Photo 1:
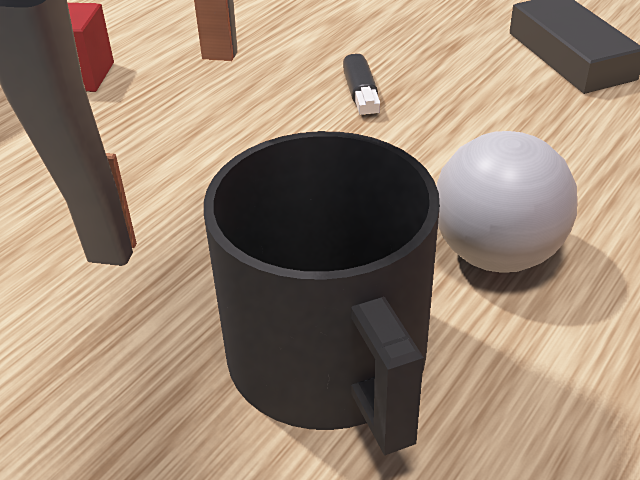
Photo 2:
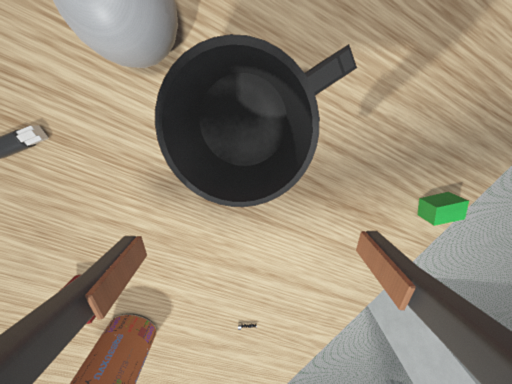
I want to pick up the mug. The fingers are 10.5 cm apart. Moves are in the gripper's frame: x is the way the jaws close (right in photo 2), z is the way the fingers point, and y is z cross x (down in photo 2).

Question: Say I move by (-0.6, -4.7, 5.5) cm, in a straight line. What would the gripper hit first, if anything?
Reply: Nothing

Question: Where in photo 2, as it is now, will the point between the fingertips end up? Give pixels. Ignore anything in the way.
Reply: (240, 130)

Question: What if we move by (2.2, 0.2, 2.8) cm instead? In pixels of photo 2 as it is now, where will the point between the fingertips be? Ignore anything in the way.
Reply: (287, 216)

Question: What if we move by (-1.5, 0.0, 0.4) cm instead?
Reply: (223, 238)
